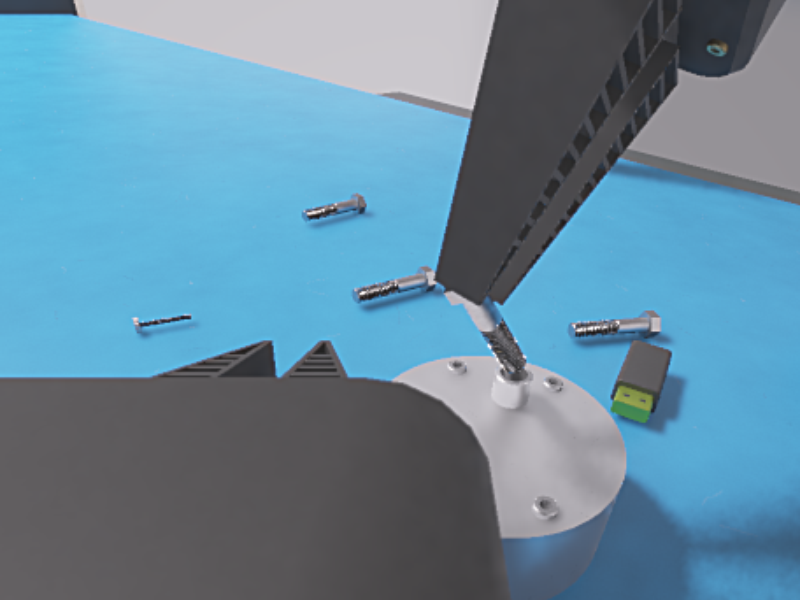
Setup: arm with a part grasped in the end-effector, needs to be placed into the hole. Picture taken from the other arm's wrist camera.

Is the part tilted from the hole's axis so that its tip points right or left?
right

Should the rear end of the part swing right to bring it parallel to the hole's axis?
yes

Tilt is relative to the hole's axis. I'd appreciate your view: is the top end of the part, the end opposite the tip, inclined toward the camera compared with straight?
Yes

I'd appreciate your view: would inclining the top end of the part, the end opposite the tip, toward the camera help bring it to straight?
No
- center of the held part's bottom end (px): (514, 364)
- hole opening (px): (514, 373)
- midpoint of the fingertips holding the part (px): (470, 293)
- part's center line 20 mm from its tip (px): (494, 329)
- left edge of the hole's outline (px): (500, 370)
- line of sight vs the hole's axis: 55°
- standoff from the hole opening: 3.4 mm
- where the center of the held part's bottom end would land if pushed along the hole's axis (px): (513, 372)
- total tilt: 35°
